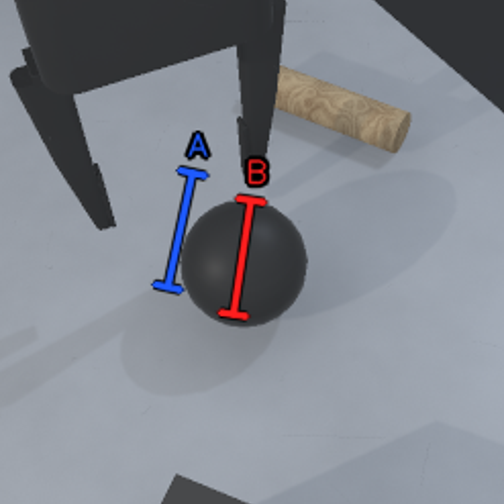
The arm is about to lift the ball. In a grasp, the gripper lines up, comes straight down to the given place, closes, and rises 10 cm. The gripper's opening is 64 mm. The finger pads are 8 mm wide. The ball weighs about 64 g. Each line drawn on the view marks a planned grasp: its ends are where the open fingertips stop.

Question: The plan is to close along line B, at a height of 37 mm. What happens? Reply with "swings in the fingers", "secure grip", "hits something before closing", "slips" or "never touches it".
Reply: secure grip
